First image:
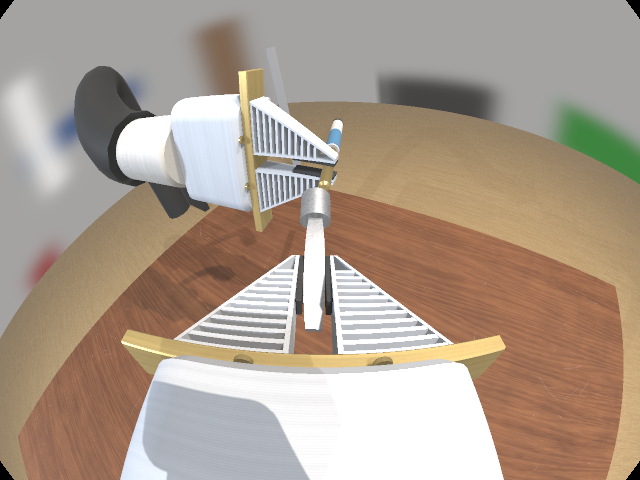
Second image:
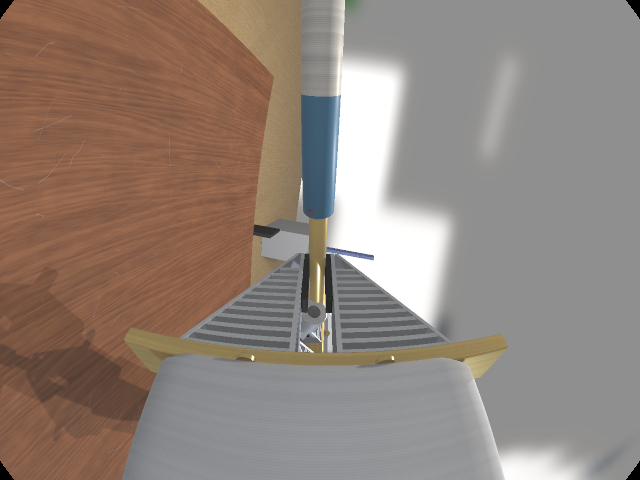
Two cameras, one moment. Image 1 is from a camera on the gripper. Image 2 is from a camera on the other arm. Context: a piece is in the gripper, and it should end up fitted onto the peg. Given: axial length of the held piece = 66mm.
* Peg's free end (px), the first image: (324, 187)
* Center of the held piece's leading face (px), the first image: (315, 196)
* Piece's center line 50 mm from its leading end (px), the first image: (314, 290)
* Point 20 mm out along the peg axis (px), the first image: (319, 208)
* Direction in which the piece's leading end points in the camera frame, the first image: [0.01, -0.86, 0.50]
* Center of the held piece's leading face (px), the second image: (313, 311)
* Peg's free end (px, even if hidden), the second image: (316, 298)
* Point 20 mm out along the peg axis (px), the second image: (316, 317)
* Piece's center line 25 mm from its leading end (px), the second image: (302, 326)
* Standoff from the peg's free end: 7.7 mm
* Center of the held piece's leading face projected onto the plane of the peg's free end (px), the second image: (313, 304)
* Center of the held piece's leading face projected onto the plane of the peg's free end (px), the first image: (317, 189)
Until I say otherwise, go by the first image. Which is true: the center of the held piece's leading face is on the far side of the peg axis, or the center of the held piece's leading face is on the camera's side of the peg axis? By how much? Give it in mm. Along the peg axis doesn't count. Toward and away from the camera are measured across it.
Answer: Far side, 1.9 mm
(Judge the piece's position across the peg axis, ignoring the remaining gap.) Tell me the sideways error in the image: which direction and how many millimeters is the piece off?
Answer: Left, 3.1 mm
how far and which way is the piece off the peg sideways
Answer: 3.1 mm left
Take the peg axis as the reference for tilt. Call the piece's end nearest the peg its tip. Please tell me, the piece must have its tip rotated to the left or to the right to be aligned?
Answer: To the right.
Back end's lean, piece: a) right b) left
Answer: a
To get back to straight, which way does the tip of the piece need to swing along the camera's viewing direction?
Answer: Away from the camera
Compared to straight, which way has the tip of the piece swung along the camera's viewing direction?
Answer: Toward the camera
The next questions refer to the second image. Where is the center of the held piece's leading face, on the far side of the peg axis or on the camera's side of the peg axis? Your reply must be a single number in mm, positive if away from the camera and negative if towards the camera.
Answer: -3.3
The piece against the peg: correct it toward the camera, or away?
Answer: away
